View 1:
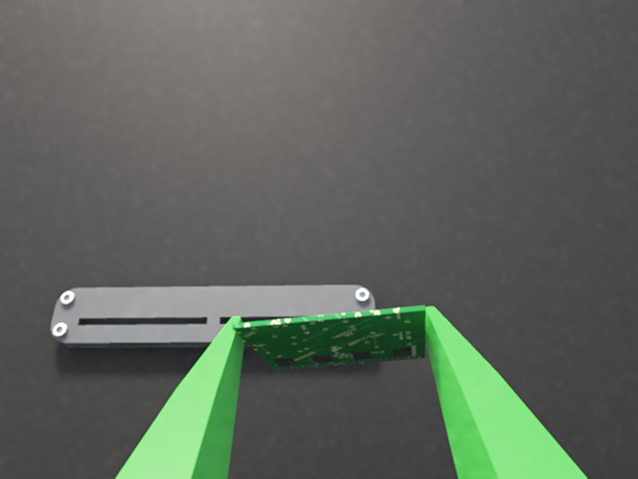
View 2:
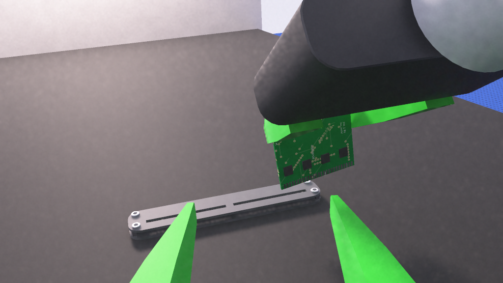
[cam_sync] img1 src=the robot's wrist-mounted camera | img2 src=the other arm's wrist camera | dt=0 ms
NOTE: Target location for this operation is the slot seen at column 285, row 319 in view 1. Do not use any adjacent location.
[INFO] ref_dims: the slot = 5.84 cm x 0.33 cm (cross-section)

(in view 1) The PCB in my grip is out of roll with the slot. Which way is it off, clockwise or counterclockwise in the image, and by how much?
Counterclockwise, by 3°.
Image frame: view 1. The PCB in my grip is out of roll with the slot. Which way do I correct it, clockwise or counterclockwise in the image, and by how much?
Clockwise, by 3°.
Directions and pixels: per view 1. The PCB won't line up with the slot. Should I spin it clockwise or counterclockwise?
Spin it 3° clockwise.
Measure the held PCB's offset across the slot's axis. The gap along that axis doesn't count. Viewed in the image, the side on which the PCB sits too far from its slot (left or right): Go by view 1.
Right
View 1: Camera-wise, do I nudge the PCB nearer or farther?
farther
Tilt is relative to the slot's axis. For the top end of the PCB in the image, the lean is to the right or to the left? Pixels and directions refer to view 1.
left
